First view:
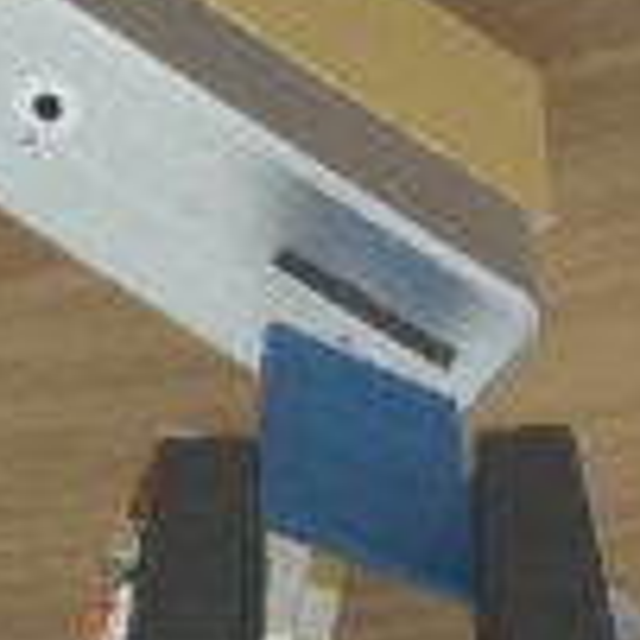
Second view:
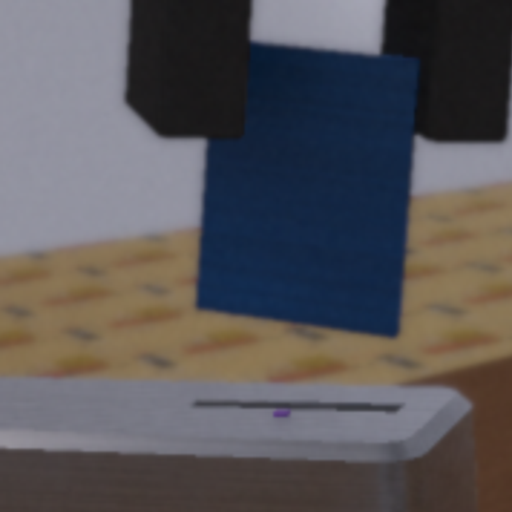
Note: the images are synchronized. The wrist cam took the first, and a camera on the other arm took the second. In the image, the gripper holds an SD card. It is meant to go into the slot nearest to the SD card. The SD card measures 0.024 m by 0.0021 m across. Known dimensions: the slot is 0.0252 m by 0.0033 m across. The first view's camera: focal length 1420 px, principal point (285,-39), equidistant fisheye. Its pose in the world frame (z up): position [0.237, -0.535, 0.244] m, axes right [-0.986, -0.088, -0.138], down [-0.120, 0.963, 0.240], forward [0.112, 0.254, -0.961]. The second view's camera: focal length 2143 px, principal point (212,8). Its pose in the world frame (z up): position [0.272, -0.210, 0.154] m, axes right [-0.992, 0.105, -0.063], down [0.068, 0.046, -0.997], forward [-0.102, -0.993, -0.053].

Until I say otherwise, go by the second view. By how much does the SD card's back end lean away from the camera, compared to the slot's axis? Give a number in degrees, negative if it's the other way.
-5
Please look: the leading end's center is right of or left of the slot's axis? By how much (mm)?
1 mm right
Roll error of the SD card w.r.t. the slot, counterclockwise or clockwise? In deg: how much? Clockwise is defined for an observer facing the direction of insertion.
4° counterclockwise
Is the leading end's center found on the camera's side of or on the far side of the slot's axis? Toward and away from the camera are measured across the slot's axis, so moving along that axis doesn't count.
camera's side
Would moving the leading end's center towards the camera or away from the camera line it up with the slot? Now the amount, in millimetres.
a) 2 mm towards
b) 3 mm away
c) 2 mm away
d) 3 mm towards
c
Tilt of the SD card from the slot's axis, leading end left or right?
left
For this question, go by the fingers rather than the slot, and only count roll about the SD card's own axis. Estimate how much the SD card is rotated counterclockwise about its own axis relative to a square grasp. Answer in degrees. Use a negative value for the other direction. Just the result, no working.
-31
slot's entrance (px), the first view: (366,311)
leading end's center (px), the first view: (362,365)
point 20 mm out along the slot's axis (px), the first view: (350,398)
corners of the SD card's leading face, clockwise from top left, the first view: (272,317), (457,397), (448,409), (263,330)
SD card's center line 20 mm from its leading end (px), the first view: (364,480)
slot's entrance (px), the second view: (294,405)
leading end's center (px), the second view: (296,322)
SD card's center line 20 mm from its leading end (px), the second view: (308,152)
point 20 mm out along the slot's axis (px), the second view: (284,234)
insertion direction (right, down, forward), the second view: [0.06, 1.00, 0.05]
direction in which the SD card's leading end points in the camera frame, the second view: [-0.06, 0.99, 0.14]
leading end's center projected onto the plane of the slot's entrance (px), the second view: (301,408)
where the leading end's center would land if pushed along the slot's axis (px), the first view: (369,323)
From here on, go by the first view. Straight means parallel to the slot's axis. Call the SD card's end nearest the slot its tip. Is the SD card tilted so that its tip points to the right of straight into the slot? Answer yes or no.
no
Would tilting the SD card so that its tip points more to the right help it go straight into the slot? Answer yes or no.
yes
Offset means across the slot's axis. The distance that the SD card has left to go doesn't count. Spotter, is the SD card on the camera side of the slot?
No
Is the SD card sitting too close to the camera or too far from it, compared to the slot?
Too far
